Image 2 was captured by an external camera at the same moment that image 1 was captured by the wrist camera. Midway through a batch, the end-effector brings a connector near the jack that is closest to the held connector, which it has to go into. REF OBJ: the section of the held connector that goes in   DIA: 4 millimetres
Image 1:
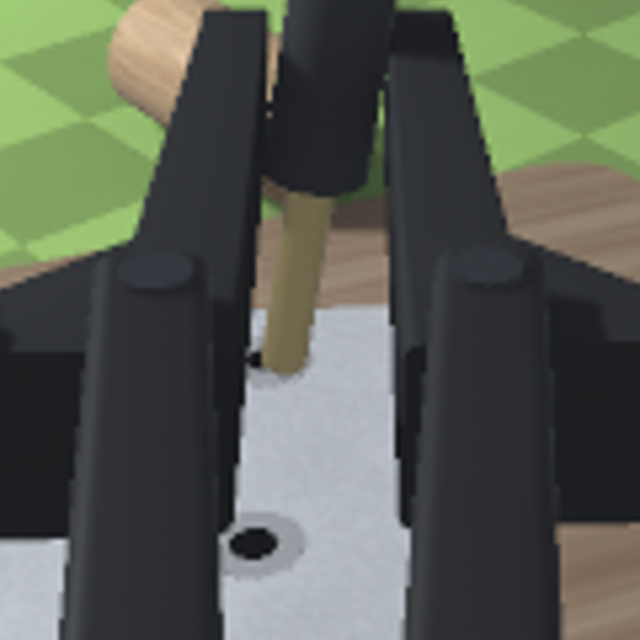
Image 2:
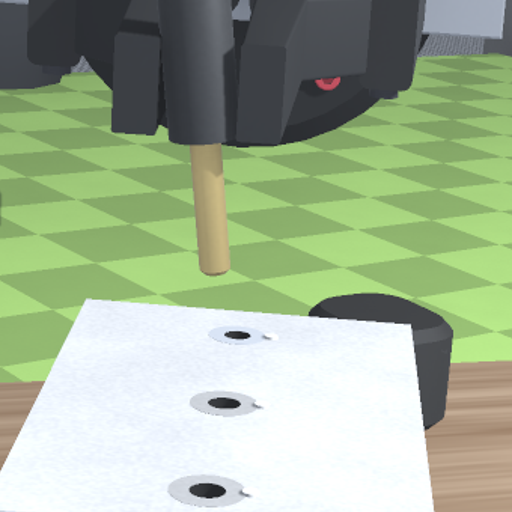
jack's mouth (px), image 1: [253, 544]
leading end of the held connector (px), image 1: [282, 366]
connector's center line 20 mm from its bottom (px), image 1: [318, 149]
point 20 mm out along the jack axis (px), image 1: [255, 337]
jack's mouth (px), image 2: [224, 403]
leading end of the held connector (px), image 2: [215, 272]
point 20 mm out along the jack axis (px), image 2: [234, 256]
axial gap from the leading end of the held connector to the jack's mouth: 17.5 mm
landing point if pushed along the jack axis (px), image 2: [206, 400]
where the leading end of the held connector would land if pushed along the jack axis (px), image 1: [281, 546]

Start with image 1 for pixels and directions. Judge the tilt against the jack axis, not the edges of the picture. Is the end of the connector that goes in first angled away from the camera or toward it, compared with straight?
toward

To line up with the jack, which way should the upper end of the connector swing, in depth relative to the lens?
Toward the lens

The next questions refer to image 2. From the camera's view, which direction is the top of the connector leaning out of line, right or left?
Left

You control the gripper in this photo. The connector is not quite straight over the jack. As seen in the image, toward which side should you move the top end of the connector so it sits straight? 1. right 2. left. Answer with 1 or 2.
1
